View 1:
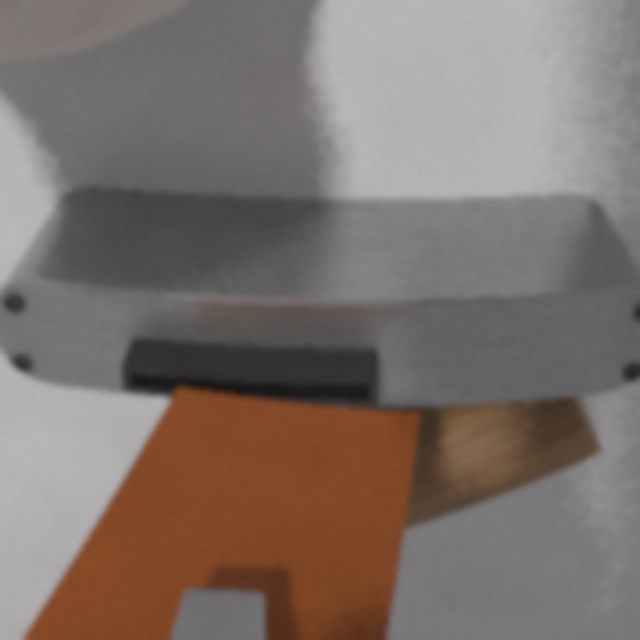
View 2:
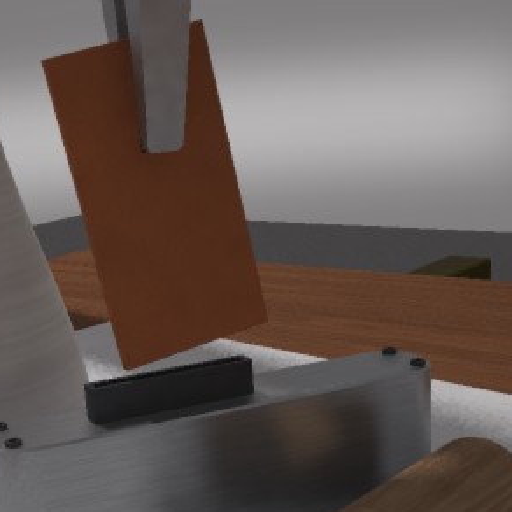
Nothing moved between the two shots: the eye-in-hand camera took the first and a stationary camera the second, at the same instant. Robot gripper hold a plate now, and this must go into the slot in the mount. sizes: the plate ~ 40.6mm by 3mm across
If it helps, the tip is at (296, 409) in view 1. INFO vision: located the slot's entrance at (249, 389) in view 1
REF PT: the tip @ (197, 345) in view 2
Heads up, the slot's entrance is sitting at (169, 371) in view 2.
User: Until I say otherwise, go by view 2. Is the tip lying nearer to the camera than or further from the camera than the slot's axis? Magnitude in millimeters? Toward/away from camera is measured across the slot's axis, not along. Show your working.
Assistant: View 2: tip at (197, 345), slot at (169, 371)
View 1: tip at (296, 409), slot at (249, 389)
Let g be the gap along the axis, d the offset away from view 2's camera, and s the offset to the right in view 2
s ≈ 7.5 mm
In view 2 it looks 6.2 mm out along the axis: 0.96 g + 0.27 d = 6.2
In view 1 it looks 2.5 mm out along the axis: 0.63 g - 0.75 d + 0.2 s = 2.5
Solving: g = 5.5 mm, d = 3.3 mm
So: 3.3 mm further
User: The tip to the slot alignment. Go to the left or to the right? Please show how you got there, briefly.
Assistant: Tip at (197, 345), slot at (169, 371)
Gap along the axis ≈ 5.5 mm
Pushed straight in, it lands at (198, 365)
Its miss has a component of 29.5 px to the right
Scale that way ≈ 3.9 px/mm
Offset = 29.5 / 3.9 = 7.6 mm
So: left
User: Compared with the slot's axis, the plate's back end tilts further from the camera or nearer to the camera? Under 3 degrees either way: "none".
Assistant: none
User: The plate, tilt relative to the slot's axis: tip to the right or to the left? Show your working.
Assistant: Tip at (197, 345)
50 mm back along its center line: (150, 150)
If it were straight, that would be at (182, 145)
The difference has a component of 33.1 px to the left
At about 4.13 px/mm, that's 33.1 / 4.13 = 8.0 mm
Its back end leans asin(8.0 / 50) = 9° that way, so its tip points to the right
So: right
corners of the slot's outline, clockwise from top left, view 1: (130, 372), (370, 384), (369, 399), (131, 387)
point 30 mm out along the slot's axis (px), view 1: (231, 506)
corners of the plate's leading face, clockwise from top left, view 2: (123, 369), (263, 320), (268, 321), (127, 371)
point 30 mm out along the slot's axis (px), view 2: (160, 254)
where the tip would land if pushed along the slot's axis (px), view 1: (297, 390)
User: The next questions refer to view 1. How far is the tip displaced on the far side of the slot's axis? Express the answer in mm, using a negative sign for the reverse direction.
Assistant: -0.9
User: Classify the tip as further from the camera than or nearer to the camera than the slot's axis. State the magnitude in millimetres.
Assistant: 0.9 mm nearer
